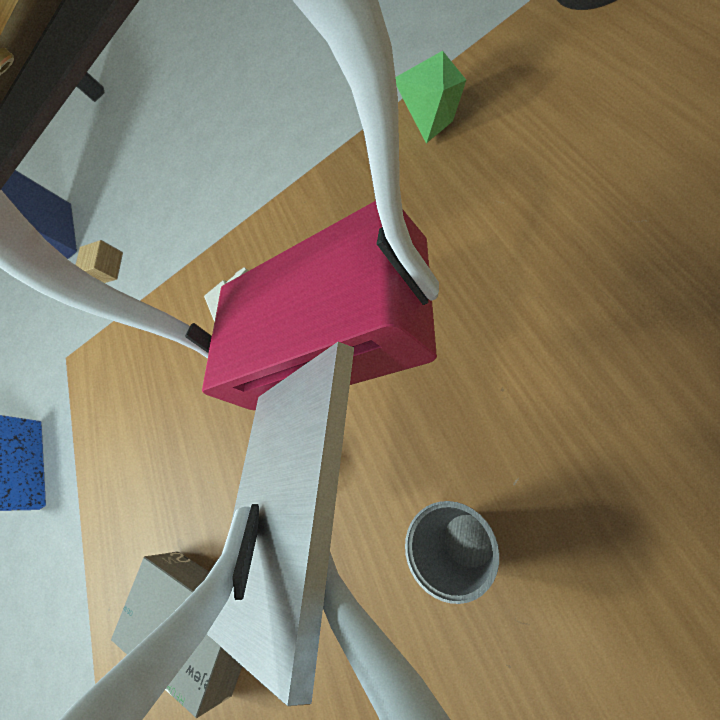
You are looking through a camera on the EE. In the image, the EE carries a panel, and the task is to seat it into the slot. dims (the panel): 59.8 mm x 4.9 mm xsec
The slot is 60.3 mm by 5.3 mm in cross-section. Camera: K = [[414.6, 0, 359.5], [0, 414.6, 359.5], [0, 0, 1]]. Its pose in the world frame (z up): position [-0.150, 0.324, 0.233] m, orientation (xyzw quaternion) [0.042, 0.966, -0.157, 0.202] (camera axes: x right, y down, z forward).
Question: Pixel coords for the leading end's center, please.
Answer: x=298, y=376
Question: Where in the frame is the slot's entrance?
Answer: x=298, y=369
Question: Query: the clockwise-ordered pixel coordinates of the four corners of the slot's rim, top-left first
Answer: x=231, y=387, x=371, y=340, x=381, y=347, x=243, y=391
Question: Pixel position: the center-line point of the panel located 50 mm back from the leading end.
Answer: x=267, y=549
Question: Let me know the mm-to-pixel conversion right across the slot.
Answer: 3.1
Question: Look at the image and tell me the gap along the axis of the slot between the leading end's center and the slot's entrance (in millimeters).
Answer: 3 mm
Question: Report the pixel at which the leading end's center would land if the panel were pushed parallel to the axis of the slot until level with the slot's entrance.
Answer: x=298, y=367
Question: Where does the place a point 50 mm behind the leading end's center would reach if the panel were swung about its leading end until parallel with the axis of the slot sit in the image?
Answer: x=284, y=550
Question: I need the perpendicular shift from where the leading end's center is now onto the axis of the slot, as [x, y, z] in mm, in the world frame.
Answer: [0.8, 0.2, -1.4]
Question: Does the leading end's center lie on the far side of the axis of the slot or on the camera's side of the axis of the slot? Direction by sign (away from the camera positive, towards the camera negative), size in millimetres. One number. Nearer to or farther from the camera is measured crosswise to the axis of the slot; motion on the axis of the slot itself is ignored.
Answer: -2
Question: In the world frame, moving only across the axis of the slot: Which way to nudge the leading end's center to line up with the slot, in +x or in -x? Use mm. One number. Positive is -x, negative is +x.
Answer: -1
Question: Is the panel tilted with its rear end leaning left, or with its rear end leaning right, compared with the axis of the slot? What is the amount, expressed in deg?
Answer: left, 5°
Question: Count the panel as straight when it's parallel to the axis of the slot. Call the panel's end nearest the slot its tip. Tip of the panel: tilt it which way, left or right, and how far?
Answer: 5° to the left
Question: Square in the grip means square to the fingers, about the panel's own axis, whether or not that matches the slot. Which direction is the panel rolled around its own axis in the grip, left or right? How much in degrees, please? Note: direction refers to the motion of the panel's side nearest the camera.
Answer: right, 28°
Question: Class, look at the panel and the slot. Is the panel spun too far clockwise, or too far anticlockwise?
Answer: anticlockwise
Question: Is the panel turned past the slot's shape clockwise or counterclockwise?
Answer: counterclockwise
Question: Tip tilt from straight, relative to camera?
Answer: 2° toward the camera.
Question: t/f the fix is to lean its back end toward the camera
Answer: true
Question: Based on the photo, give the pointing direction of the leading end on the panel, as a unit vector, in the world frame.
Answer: [-0.06, -0.99, -0.15]
